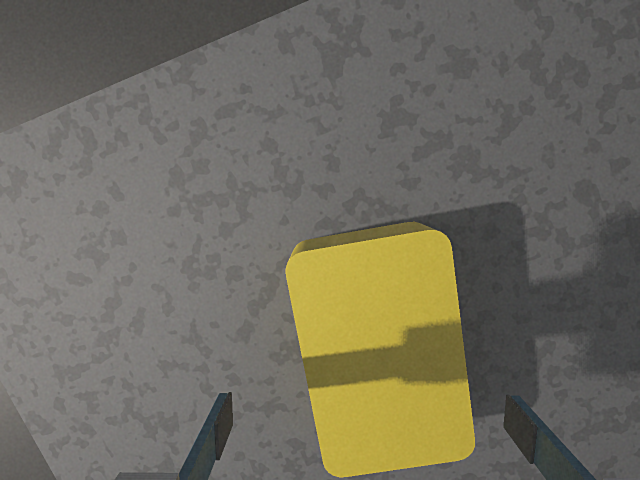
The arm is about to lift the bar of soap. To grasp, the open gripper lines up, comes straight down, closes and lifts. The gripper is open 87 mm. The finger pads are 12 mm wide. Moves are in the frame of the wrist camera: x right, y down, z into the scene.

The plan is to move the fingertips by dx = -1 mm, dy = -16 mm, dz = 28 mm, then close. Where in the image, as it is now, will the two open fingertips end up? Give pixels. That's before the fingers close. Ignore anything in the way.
[246, 333] and [463, 335]

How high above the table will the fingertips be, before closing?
11 mm

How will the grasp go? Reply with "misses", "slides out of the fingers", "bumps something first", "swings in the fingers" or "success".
success
